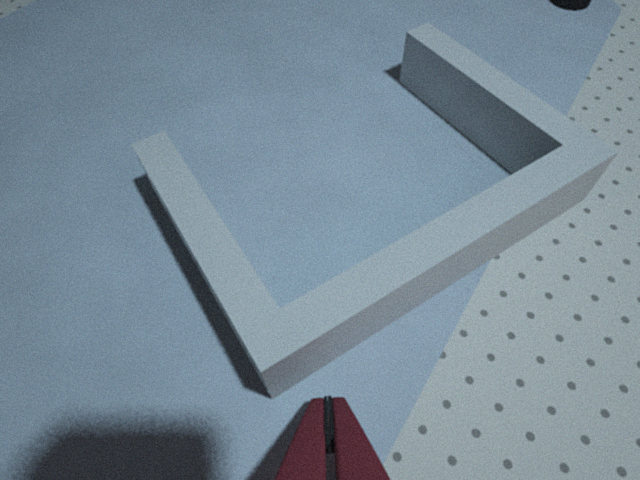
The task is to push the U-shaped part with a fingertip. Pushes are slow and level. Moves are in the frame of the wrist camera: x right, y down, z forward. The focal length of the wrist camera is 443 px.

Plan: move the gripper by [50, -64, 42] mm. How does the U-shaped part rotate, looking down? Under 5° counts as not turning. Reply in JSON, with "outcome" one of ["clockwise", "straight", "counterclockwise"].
{"outcome": "straight"}

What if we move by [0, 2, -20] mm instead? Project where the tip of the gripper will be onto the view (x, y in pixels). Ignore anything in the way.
[329, 434]

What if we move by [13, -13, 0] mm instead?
[365, 368]
